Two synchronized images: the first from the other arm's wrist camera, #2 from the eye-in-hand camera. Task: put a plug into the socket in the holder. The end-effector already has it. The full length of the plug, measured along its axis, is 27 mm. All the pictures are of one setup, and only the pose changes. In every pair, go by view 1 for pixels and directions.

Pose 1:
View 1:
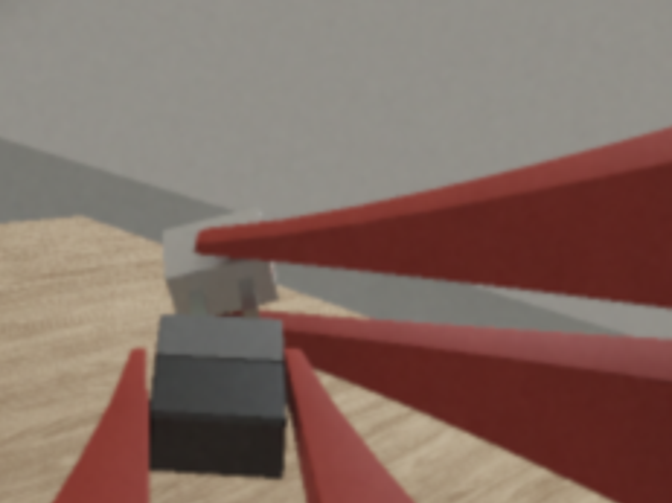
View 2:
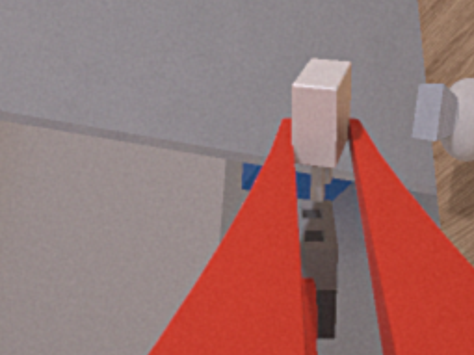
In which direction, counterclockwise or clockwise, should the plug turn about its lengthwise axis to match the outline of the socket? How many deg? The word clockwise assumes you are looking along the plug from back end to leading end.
Counterclockwise, 16 degrees

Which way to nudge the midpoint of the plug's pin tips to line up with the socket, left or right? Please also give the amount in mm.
Left, 0.9 mm

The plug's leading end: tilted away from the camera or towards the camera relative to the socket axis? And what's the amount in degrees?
0 degrees

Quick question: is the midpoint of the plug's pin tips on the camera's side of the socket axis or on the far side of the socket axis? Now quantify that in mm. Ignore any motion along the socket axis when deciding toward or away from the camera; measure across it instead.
Far side, 1.7 mm

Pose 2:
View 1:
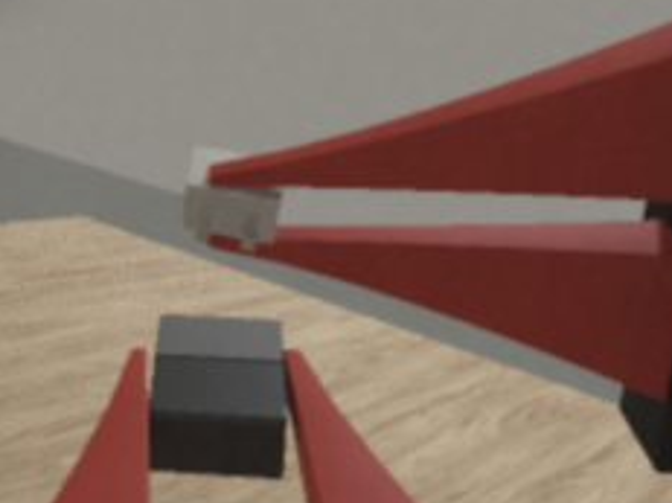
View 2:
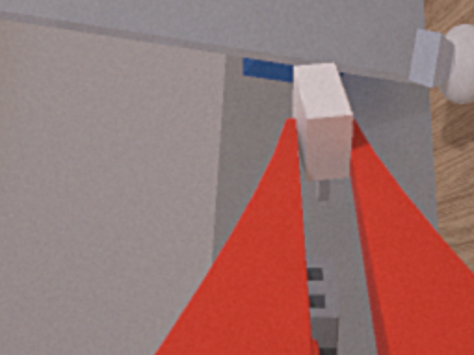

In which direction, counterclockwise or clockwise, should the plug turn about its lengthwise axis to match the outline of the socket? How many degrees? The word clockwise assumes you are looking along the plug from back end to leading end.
Clockwise, 7 degrees

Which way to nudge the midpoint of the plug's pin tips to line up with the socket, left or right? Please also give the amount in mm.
Left, 0.3 mm

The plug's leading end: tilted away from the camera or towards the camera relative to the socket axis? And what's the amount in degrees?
Away, 1 degree

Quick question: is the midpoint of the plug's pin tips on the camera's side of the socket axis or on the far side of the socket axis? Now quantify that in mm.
Camera's side, 0.2 mm
